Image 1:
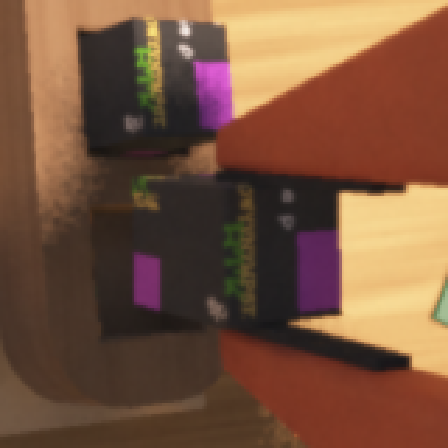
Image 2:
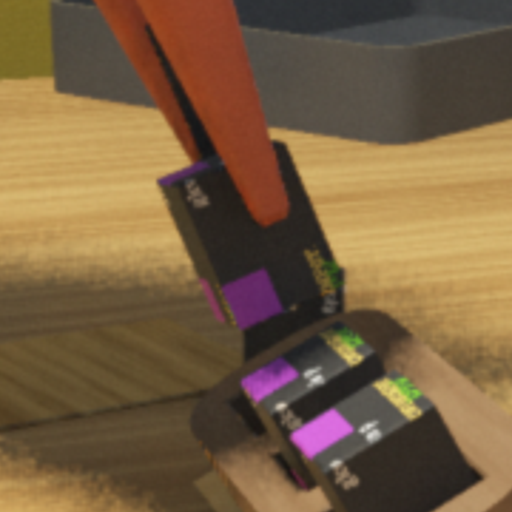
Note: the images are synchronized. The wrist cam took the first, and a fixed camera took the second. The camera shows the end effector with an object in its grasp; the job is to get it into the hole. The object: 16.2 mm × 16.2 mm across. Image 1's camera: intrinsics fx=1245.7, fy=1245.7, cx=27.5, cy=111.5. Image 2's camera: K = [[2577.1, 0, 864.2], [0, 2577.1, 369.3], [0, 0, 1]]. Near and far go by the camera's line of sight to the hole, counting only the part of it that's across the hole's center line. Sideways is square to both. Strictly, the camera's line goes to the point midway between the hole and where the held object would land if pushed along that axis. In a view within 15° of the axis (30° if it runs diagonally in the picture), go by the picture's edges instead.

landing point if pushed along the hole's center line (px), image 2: (325, 379)
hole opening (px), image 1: (149, 270)

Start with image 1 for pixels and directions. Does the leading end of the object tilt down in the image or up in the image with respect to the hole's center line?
up
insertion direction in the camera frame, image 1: [-0.52, 0.16, 0.84]
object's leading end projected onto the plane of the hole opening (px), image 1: (126, 242)
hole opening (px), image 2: (296, 385)
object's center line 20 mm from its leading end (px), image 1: (274, 251)
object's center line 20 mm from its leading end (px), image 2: (225, 174)

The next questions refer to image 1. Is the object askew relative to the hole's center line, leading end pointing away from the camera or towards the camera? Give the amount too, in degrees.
away, 8°

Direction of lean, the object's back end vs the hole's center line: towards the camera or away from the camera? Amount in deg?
towards, 8°

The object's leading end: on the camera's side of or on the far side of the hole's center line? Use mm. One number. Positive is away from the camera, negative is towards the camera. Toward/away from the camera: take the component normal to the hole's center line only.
-4

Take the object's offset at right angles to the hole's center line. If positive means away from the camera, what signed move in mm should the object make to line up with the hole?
+4 mm
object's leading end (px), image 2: (281, 303)
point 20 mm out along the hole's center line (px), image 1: (242, 262)

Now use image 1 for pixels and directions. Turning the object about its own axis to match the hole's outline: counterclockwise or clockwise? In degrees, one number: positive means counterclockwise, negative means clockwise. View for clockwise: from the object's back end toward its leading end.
-2
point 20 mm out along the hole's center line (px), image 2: (230, 272)
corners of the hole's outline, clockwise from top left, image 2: (227, 400), (332, 337), (367, 369), (258, 435)
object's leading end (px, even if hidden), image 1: (185, 235)

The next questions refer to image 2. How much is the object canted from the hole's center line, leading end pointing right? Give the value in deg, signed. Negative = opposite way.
-6

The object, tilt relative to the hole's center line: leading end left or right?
left
